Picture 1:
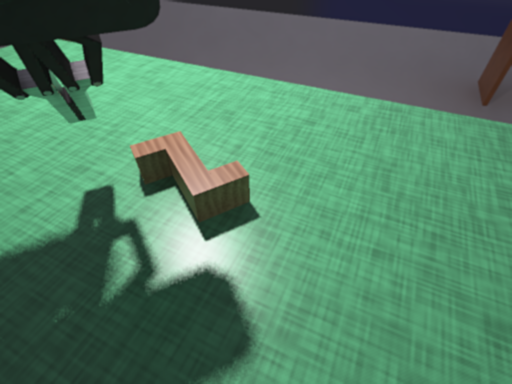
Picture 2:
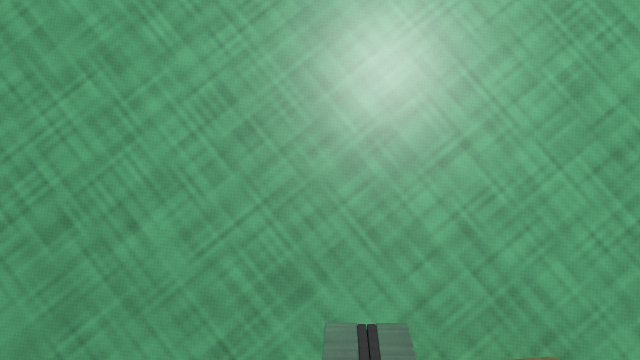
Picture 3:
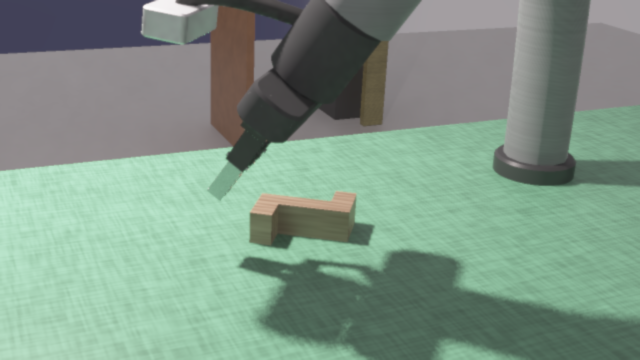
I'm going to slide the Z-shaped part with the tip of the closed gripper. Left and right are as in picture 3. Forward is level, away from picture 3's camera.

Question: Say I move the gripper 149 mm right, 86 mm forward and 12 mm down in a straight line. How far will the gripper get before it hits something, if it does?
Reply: All the way
